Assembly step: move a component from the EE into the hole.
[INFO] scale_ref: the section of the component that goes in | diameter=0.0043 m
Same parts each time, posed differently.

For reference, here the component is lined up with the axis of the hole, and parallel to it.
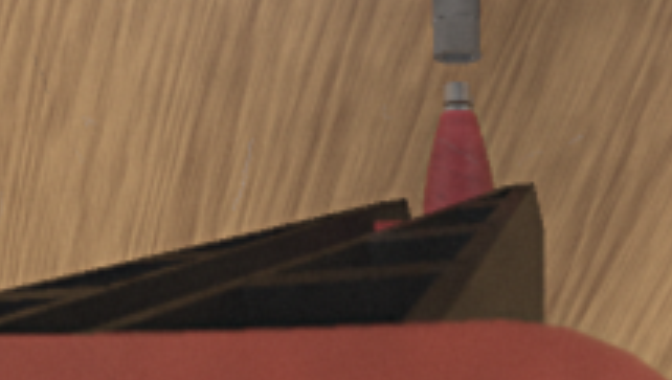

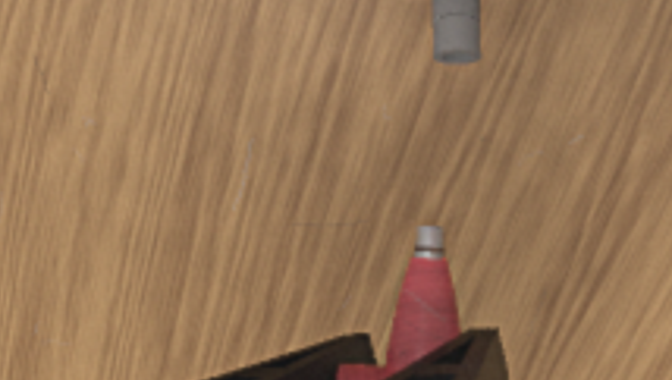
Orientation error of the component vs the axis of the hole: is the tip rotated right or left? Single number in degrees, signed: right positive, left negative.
+4

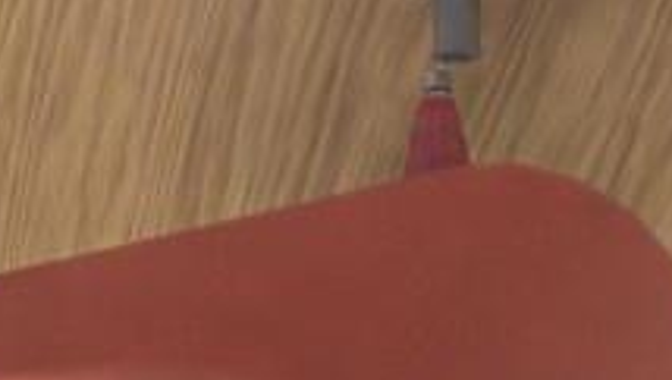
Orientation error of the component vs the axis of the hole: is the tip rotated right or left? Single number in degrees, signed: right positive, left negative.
+1

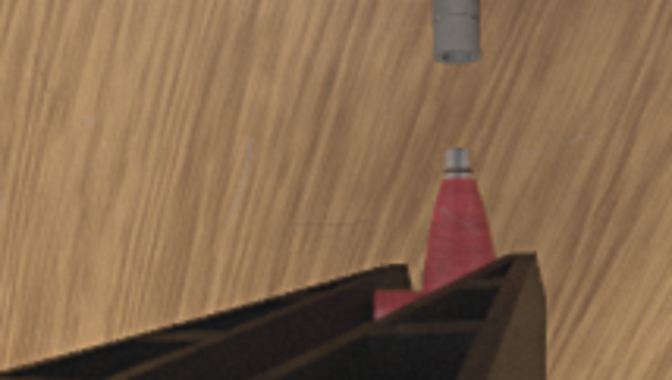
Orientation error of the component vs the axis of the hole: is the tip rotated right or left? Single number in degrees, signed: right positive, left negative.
0

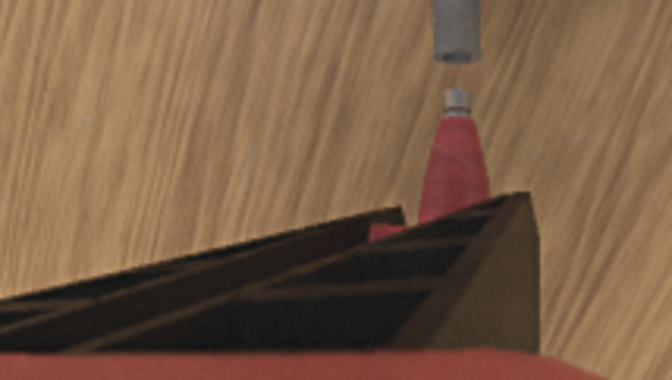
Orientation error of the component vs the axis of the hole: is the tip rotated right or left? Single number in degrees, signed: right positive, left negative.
+2

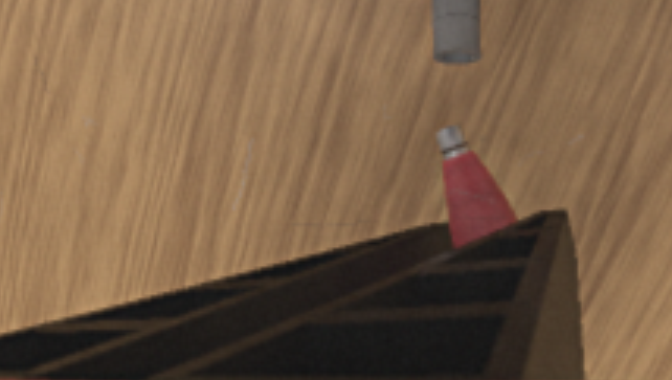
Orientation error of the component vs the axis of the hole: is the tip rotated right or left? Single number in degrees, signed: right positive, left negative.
-20

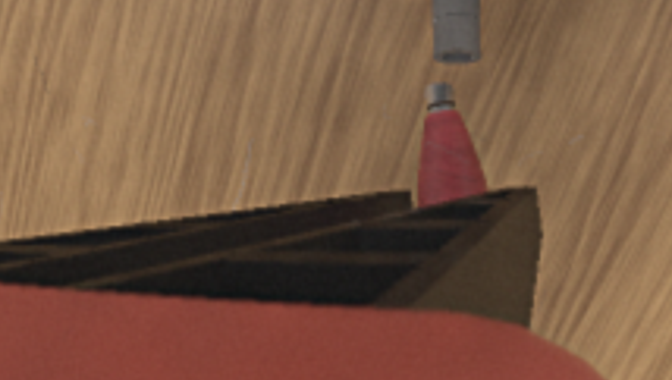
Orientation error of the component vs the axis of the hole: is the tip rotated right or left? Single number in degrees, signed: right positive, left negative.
-7

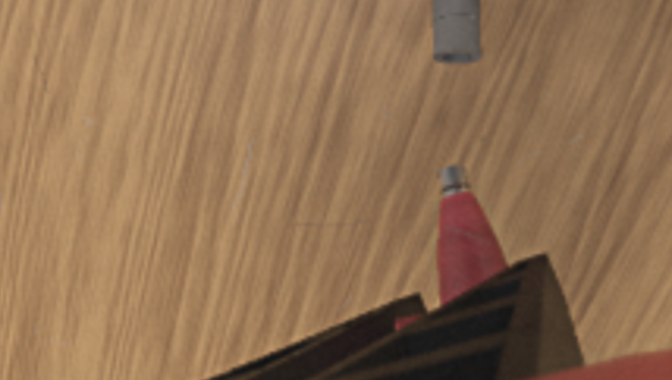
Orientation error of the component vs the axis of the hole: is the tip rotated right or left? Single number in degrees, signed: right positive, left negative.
-10
